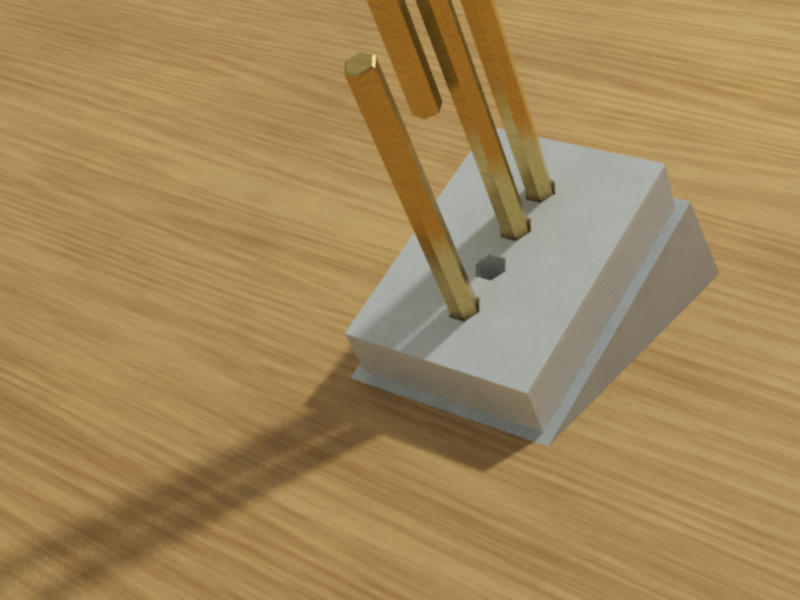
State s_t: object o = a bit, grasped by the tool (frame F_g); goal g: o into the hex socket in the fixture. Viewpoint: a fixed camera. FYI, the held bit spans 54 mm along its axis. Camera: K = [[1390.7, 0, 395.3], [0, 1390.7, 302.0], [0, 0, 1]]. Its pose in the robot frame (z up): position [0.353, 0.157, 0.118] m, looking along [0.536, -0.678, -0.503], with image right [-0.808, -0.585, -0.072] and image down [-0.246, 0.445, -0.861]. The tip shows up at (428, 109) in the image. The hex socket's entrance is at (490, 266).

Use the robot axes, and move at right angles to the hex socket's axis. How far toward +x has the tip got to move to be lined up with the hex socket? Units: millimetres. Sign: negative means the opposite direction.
-3.3

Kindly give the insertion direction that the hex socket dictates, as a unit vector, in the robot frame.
[0.00, -0.40, -0.92]

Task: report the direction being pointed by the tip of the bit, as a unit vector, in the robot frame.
[-0.03, -0.37, -0.93]

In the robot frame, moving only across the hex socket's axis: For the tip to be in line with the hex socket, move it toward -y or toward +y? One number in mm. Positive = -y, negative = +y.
-2.9

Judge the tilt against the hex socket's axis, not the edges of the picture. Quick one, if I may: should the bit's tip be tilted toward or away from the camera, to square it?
Away

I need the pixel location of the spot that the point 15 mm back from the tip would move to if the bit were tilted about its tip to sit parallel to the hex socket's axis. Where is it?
(395, 26)

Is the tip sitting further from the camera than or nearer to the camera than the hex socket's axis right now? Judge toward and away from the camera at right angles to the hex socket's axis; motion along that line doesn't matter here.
further

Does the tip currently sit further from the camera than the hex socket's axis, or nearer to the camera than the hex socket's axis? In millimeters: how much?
further, 4.6 mm

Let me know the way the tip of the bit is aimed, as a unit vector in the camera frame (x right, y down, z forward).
[0.30, 0.64, 0.70]

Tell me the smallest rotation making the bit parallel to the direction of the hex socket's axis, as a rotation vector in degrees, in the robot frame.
[-2, -1, 1]

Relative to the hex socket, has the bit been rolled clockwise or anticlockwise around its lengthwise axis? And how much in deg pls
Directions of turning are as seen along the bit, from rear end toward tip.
clockwise, 10°

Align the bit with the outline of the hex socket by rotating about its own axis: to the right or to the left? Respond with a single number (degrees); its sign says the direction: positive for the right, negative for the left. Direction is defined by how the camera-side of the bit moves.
10

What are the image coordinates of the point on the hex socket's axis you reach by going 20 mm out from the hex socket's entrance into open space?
(454, 175)

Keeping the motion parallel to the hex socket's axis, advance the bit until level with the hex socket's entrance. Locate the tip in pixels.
(481, 246)

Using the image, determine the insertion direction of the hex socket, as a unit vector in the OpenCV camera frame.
[0.30, 0.61, 0.73]

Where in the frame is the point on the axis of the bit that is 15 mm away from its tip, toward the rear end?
(394, 23)

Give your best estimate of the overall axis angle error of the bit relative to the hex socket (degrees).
2°
